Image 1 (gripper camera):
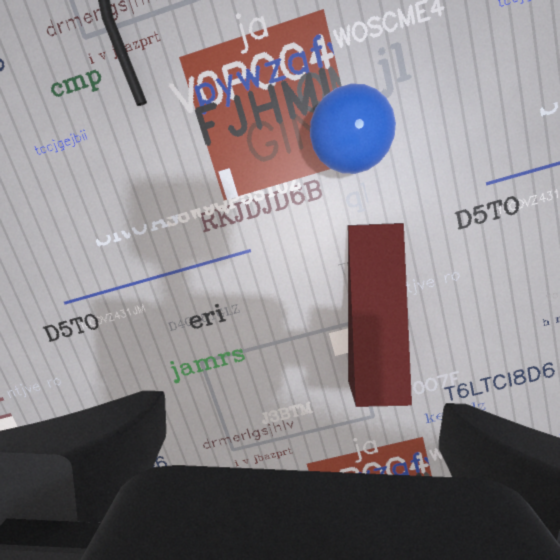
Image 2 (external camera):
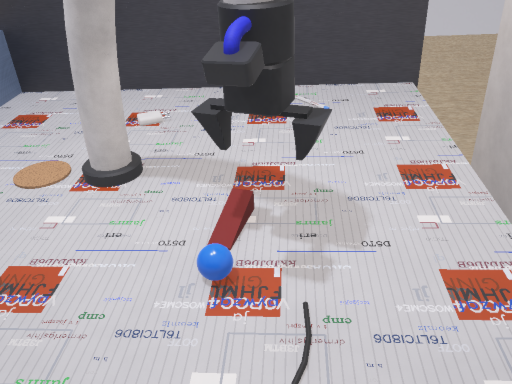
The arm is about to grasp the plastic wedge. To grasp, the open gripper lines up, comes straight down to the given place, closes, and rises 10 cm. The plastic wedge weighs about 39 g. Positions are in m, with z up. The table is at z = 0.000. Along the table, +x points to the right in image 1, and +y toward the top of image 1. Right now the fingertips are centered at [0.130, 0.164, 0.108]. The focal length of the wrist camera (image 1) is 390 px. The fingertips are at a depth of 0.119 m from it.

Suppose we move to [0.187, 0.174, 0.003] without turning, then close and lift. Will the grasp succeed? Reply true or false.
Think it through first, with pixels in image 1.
Open fingertips: [323, 292] and [475, 298]
Their height above the table: 0.003 m
Way in: clear.
The fingers overlap it by 0.013 m from their tips.
Width at the pads: 0.030 m
Once gripped, the pads press on it about 5° from head-on.
Weight: about 39 g
Center of mass: [377, 333], 0.020 m horizontally from the middle of where it's gripped
The pads can hold that.
Answer: true
